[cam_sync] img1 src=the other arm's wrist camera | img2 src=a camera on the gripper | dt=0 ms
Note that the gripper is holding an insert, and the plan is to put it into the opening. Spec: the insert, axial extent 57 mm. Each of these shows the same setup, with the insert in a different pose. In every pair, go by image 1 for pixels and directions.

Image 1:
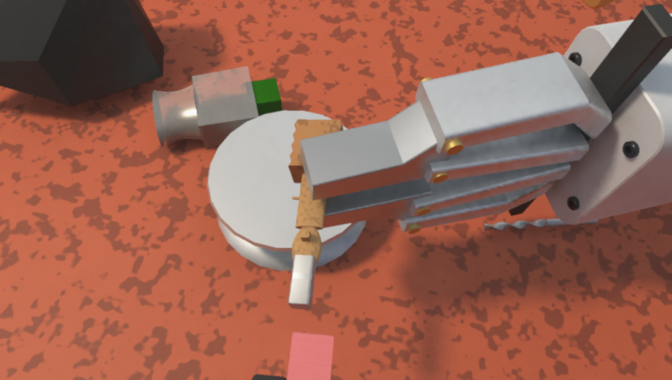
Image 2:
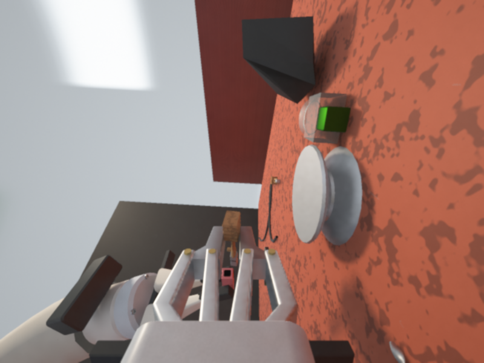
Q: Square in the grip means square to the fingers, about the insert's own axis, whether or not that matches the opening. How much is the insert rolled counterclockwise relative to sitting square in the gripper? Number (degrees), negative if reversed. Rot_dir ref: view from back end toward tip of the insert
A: -9
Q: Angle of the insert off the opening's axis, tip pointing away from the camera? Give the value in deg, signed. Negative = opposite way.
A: 0
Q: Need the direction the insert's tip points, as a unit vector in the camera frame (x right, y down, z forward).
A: [-0.08, 0.88, -0.46]
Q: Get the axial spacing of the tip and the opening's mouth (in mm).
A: 9

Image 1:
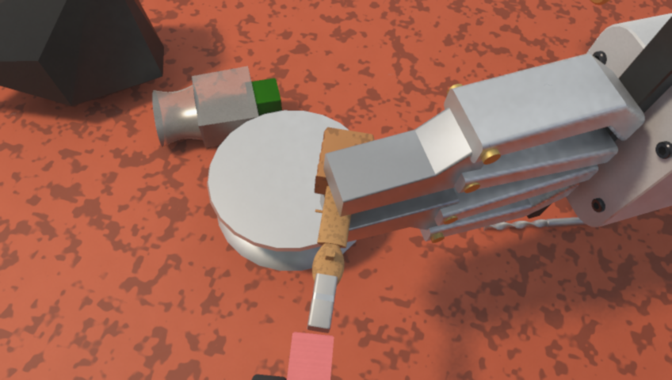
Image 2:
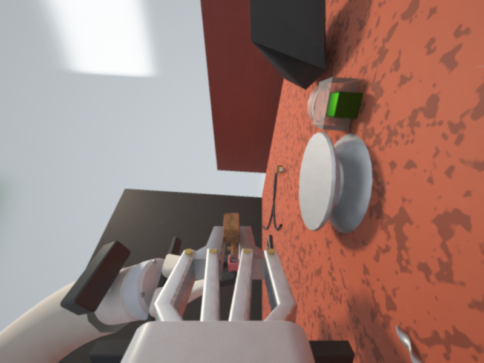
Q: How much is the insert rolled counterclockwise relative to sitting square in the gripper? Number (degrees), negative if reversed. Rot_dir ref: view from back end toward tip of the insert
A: 0
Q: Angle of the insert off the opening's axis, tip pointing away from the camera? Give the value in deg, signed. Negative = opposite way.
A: 1
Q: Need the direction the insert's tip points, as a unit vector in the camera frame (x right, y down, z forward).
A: [-0.14, 0.88, -0.46]
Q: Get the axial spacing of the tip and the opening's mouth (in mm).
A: 2

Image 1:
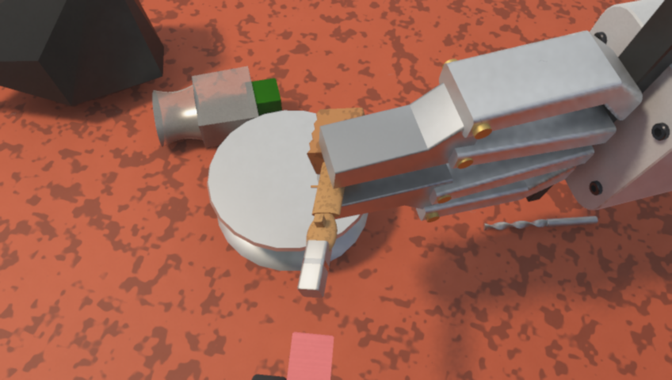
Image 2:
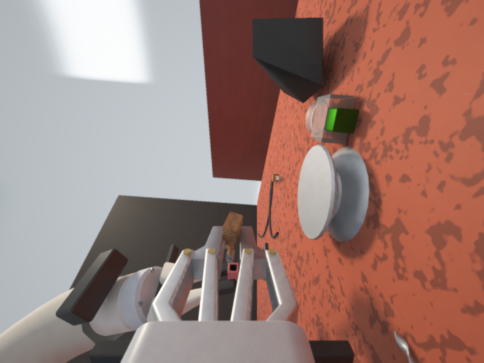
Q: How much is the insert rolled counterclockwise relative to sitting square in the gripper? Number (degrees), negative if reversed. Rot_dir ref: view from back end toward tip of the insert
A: -18
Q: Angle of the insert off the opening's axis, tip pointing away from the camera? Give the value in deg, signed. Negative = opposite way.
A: -4
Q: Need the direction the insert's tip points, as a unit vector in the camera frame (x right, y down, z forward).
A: [-0.16, 0.84, -0.53]
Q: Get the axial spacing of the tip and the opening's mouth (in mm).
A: 10
